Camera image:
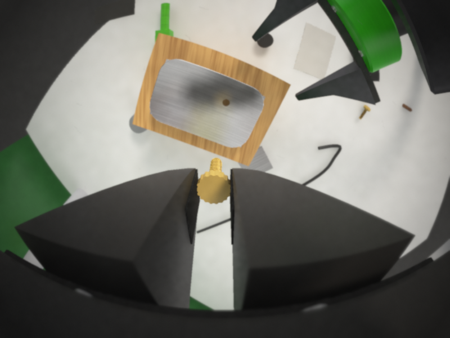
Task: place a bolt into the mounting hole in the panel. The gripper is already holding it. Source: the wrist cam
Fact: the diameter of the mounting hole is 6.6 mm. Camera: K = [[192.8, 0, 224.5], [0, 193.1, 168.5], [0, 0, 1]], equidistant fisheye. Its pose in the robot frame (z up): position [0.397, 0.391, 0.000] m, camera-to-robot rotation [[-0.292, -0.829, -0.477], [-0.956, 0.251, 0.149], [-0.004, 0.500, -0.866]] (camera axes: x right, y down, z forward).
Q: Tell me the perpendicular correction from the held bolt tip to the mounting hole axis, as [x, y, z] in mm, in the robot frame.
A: [14.7, -10.0, 0.0]
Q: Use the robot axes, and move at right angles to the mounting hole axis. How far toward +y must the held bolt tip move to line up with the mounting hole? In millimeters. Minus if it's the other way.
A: -10.0
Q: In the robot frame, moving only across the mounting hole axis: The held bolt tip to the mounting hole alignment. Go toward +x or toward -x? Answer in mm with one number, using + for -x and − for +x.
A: -14.7
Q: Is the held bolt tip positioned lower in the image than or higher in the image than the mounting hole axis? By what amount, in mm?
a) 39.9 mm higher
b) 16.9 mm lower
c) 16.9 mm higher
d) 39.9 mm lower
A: b
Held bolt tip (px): (216, 162)
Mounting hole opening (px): (226, 102)
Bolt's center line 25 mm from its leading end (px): (213, 188)
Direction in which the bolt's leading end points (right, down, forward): [0.00, -0.45, 0.89]
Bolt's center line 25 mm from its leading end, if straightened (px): (213, 190)
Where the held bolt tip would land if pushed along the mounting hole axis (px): (220, 120)
